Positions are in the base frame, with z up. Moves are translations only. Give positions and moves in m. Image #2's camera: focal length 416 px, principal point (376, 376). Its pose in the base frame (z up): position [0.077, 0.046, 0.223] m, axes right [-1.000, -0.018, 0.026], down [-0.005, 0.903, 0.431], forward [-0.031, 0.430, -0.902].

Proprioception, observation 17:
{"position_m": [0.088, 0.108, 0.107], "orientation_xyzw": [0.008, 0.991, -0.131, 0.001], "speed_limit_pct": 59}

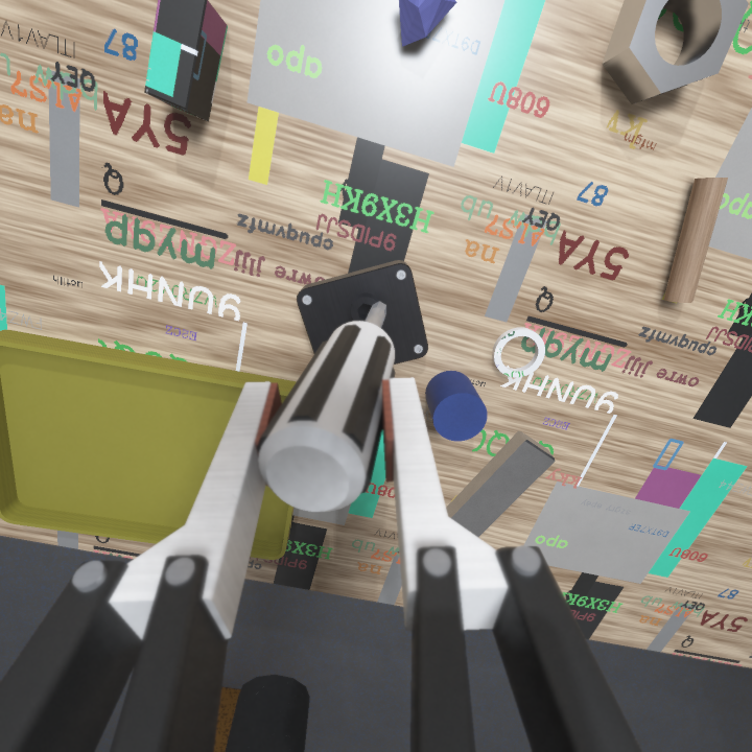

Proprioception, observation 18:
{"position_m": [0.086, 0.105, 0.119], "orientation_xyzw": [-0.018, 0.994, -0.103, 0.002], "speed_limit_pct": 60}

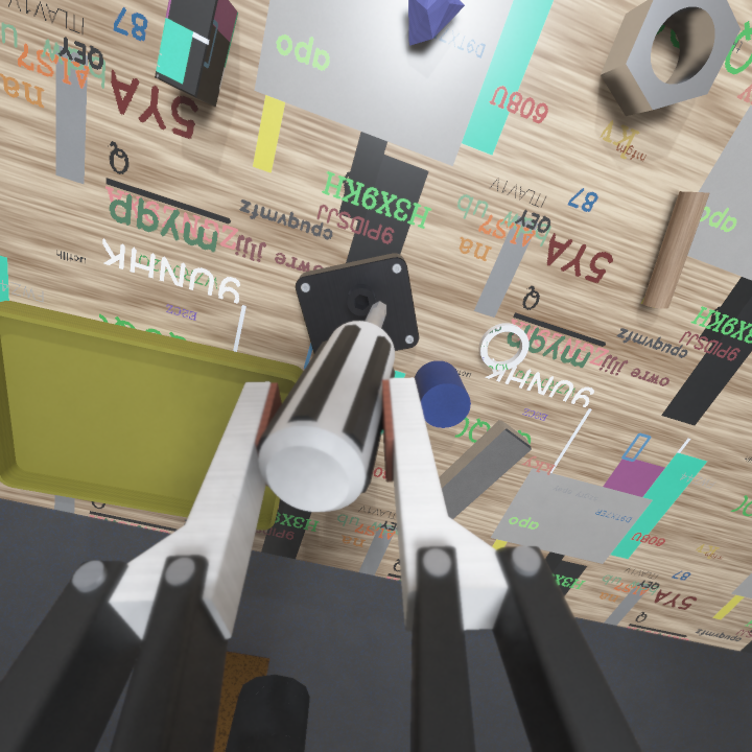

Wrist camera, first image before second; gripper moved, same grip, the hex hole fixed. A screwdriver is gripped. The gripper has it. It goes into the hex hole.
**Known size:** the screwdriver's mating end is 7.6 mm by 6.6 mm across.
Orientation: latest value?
[-0.018, 0.994, -0.103, 0.002]

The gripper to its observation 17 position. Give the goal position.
[0.088, 0.108, 0.107]

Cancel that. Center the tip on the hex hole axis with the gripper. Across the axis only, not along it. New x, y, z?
[0.095, 0.105, 0.119]
